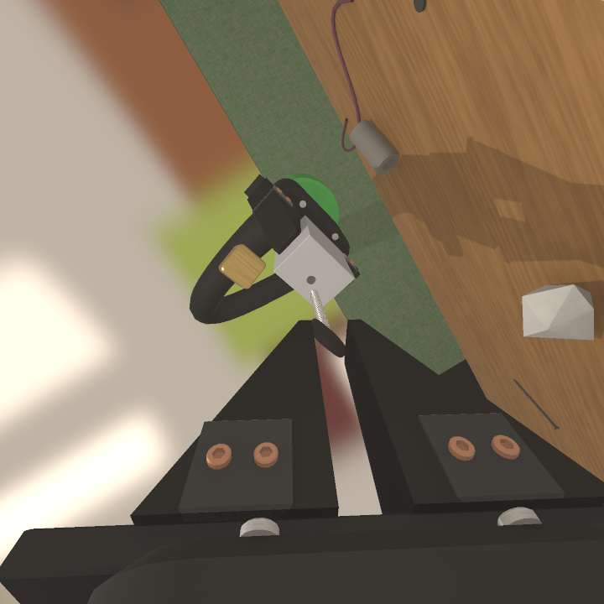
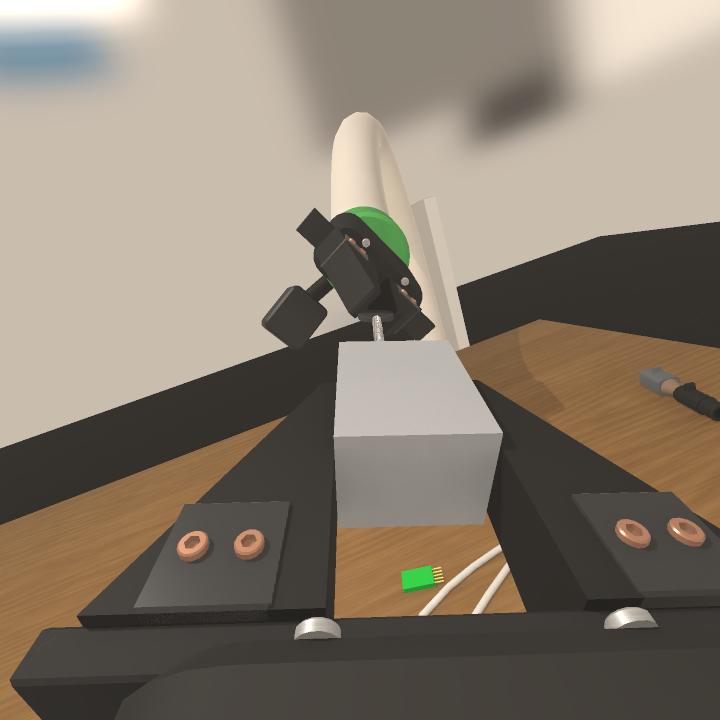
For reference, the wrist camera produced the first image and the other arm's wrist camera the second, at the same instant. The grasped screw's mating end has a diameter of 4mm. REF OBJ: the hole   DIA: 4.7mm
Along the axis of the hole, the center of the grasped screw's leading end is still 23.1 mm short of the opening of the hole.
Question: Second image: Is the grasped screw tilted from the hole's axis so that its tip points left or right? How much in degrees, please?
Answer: 1.1° left
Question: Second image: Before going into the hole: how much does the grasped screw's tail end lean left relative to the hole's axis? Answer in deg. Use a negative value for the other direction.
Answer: -1.1
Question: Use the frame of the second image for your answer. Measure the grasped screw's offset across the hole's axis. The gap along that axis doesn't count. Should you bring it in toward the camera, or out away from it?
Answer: In toward the camera
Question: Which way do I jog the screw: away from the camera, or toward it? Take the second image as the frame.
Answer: toward
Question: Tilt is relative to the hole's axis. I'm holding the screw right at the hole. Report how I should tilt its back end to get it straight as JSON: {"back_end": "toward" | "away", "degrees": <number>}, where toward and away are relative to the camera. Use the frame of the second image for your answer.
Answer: {"back_end": "toward", "degrees": 3.1}
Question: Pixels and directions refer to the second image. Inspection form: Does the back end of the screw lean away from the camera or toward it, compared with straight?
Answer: The back end leans 3.1° away from the camera.
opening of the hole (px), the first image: (311, 280)
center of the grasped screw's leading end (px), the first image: (313, 293)
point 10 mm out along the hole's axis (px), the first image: (312, 288)
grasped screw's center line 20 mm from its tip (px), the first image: (320, 315)
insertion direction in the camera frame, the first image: [-0.04, -0.45, 0.89]
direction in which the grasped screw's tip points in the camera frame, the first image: [-0.10, -0.44, 0.89]
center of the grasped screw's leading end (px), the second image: (379, 344)
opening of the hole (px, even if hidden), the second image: (394, 369)
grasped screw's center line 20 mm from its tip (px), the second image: (377, 327)
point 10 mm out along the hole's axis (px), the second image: (390, 355)
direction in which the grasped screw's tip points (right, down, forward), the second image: [0.00, 0.41, -0.91]
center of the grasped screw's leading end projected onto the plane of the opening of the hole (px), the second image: (385, 374)
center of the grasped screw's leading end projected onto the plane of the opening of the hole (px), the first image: (310, 273)
